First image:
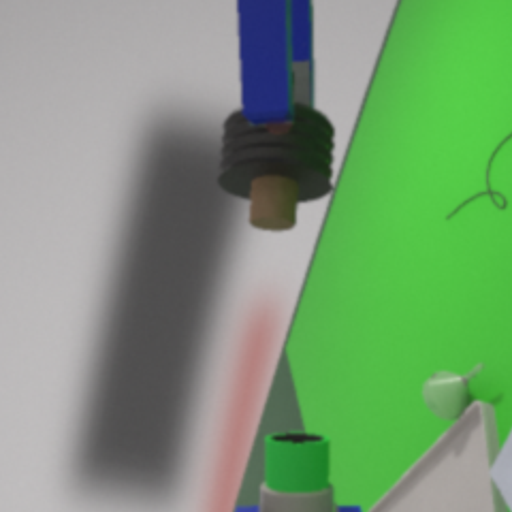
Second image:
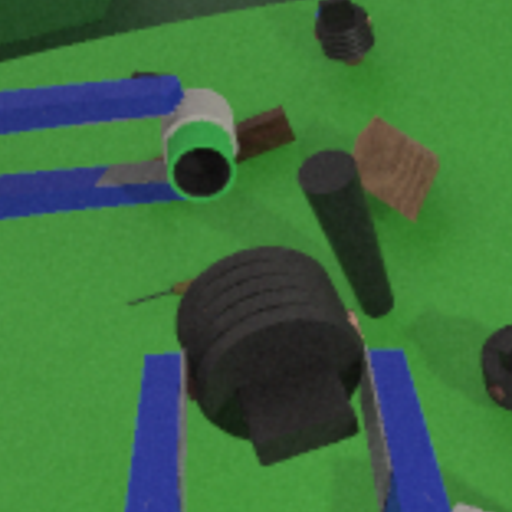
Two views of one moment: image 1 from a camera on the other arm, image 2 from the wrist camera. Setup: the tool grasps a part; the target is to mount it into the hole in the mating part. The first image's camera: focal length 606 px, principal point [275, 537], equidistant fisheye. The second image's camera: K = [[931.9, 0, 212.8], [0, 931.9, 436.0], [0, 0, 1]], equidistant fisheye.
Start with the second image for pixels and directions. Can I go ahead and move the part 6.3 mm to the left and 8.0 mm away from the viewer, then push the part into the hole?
Not yet. Swing the part's back end 9.3° to the left and 2.7° toward the viewer, pivoting on its tip. Then make that move, and push it straight in.
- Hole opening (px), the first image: [297, 438]
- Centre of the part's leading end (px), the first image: [272, 224]
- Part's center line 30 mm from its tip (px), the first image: [278, 137]
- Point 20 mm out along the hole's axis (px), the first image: [297, 371]
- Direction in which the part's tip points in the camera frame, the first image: [-0.06, 0.98, 0.19]
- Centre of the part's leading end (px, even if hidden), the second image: [240, 277]
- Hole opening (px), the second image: [202, 172]
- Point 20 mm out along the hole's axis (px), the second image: [205, 208]
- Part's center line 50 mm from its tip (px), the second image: [307, 438]
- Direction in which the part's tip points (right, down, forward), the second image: [-0.22, -0.71, 0.67]
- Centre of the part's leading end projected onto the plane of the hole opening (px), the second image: [221, 145]
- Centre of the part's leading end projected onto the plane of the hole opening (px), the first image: [273, 433]
